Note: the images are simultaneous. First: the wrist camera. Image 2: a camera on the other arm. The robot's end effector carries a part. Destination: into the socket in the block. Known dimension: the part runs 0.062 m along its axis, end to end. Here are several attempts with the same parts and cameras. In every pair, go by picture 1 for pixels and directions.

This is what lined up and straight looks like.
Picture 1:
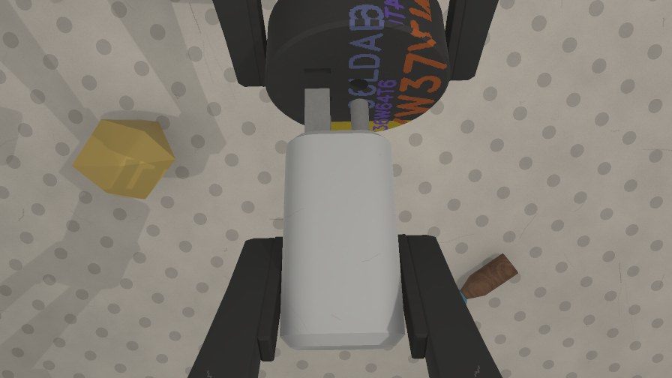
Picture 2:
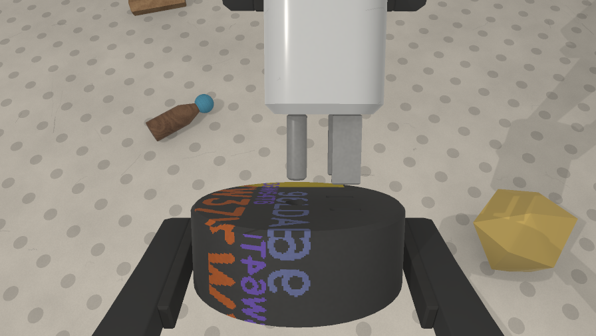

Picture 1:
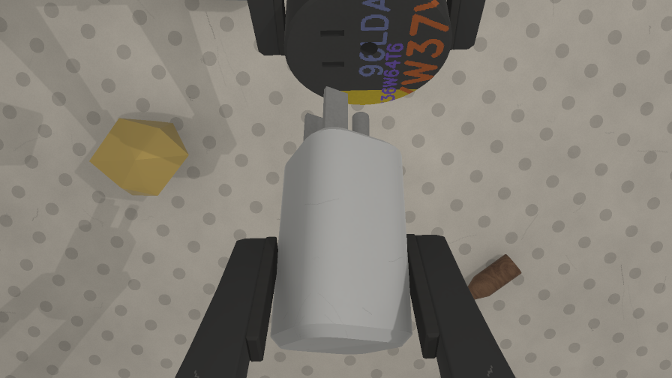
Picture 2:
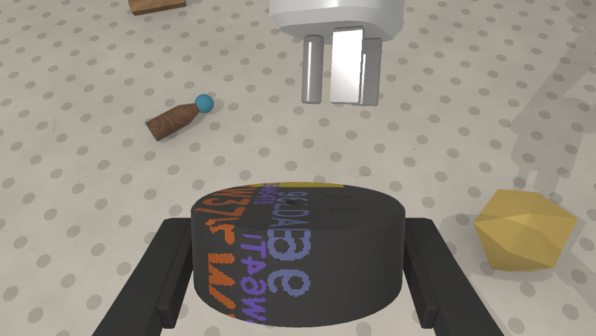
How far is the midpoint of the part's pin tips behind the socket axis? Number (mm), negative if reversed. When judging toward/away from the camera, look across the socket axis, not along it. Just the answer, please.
-0.8

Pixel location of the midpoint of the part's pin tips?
(342, 109)

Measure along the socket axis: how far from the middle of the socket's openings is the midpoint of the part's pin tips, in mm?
23.3 mm

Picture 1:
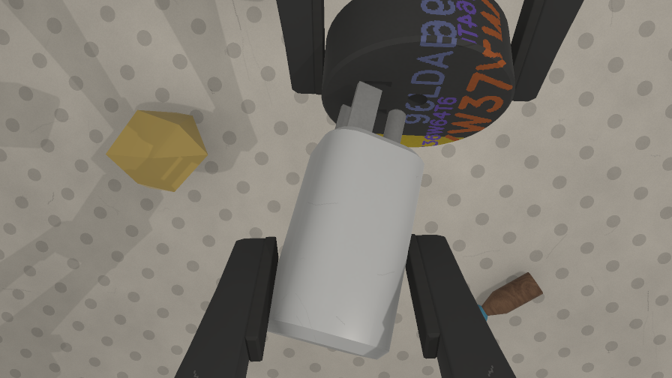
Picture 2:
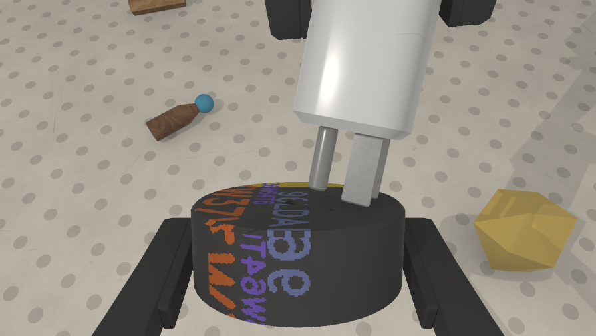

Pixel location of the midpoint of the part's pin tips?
(378, 105)

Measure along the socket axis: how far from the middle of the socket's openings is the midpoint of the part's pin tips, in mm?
2.0 mm

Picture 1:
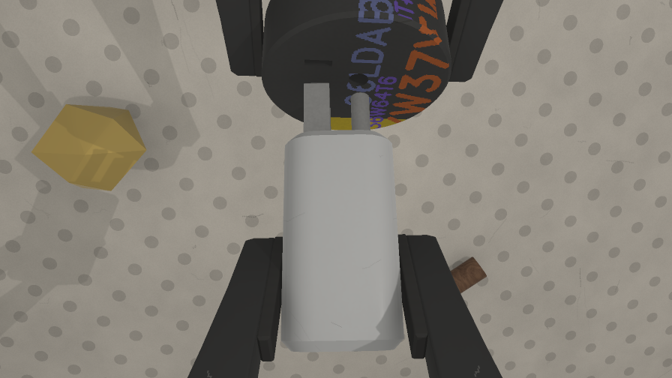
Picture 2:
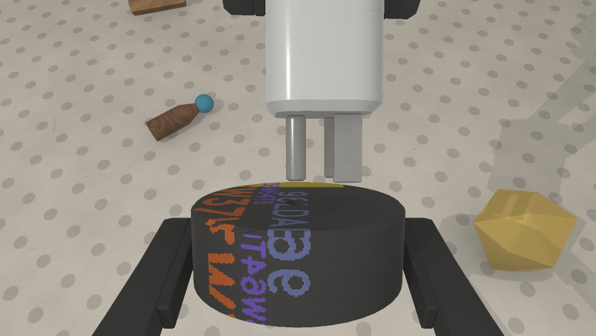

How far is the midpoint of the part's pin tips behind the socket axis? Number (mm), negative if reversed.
0.0

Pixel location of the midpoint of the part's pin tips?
(337, 96)

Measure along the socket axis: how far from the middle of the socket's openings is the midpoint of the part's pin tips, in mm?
5.4 mm

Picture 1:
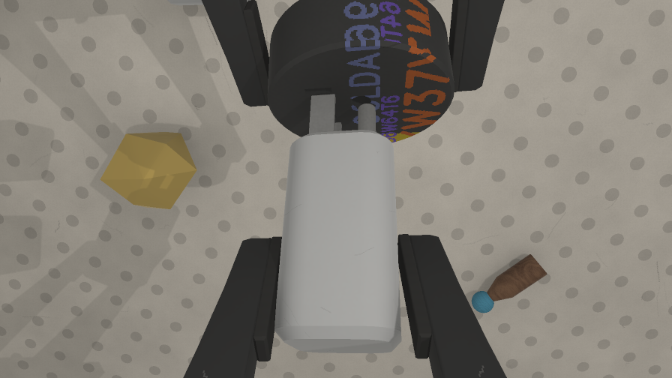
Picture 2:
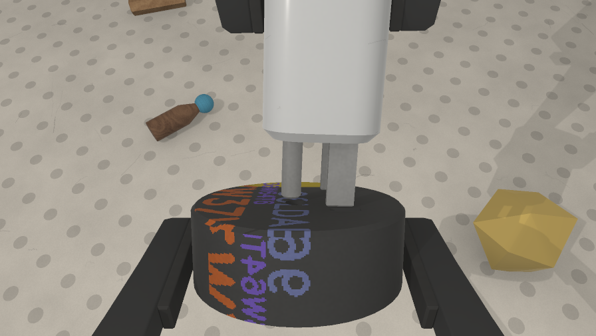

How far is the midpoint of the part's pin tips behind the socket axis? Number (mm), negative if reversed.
1.5

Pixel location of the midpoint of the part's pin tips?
(345, 109)

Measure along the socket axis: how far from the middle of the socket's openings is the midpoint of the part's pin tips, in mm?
1.0 mm

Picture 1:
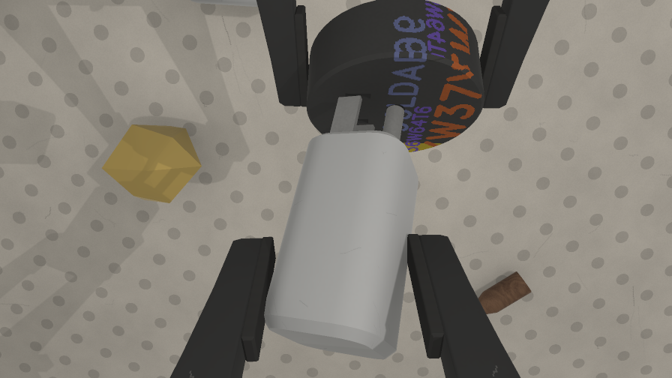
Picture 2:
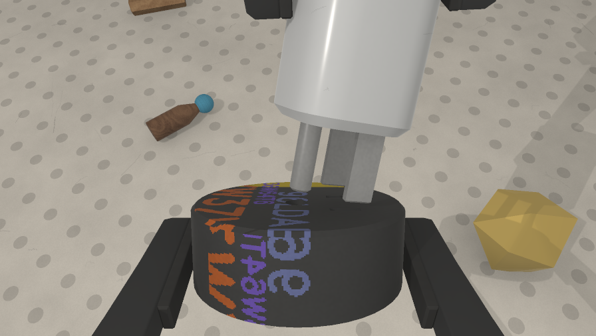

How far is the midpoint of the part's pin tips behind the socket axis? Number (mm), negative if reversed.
-4.8

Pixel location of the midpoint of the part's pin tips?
(375, 110)

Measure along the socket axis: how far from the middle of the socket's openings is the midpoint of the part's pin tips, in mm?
3.7 mm
